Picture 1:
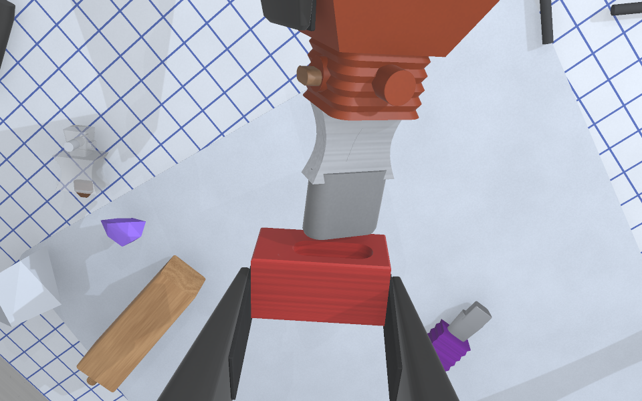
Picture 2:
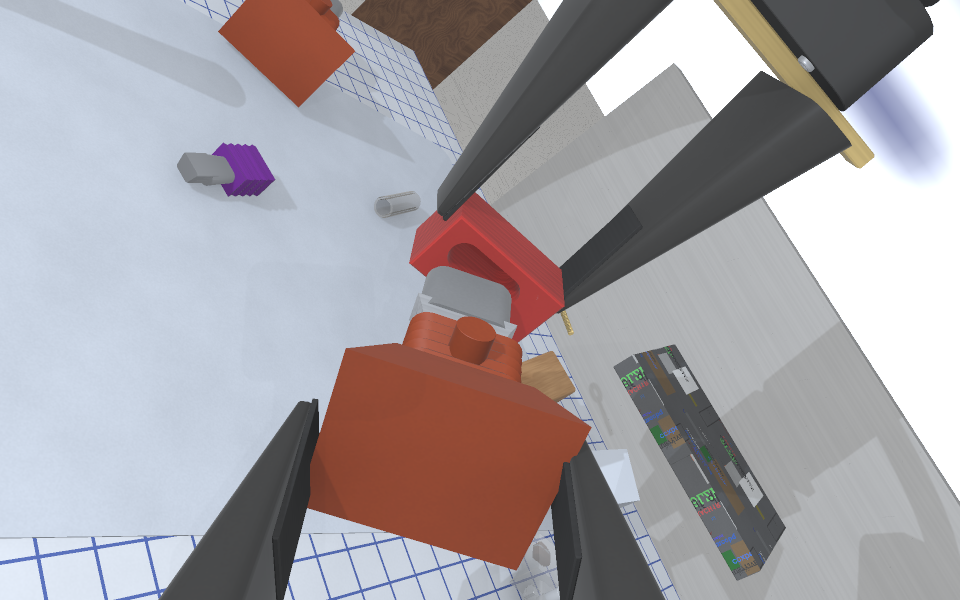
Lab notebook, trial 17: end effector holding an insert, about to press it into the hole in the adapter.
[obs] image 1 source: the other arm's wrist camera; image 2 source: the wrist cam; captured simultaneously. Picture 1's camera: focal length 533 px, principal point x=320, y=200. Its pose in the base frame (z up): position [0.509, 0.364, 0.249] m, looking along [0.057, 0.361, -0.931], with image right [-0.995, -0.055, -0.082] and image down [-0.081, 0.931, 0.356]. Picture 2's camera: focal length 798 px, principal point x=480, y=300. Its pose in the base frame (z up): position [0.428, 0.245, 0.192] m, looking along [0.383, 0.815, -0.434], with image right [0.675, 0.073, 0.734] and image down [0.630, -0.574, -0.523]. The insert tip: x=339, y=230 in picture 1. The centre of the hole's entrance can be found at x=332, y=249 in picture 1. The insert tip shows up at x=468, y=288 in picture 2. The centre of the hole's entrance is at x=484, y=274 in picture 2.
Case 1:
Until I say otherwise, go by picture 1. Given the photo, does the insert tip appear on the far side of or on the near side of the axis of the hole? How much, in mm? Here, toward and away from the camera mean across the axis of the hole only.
Far side, 4.3 mm
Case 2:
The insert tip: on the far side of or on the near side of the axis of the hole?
Far side
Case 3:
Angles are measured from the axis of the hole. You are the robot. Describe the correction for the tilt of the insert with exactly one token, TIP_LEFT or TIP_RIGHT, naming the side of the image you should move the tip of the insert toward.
TIP_RIGHT
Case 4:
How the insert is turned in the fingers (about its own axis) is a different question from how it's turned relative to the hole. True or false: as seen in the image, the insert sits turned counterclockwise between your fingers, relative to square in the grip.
False
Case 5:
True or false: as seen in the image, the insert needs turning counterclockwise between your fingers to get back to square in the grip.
True
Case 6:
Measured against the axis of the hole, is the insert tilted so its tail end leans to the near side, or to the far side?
Near side
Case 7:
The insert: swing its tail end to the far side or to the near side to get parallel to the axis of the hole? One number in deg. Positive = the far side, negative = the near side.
2
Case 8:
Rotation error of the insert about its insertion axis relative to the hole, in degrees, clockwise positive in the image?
-26
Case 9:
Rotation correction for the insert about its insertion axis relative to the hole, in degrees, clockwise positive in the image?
+26
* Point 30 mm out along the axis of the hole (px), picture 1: x=338, y=161
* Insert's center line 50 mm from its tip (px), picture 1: x=364, y=77
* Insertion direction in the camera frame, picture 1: [-0.05, 0.91, 0.40]
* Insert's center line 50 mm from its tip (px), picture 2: x=451, y=388
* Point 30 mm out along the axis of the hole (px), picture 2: x=480, y=334
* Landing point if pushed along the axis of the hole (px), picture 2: x=469, y=279
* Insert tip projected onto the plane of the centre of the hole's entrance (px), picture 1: x=338, y=243
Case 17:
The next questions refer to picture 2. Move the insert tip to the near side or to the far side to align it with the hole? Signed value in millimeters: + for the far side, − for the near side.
-2.0
